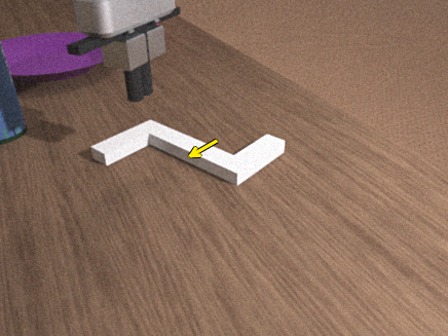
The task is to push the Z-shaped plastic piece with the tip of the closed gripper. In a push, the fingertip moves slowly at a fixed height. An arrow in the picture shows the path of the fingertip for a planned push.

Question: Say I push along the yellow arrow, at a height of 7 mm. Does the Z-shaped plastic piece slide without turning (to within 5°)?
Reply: No
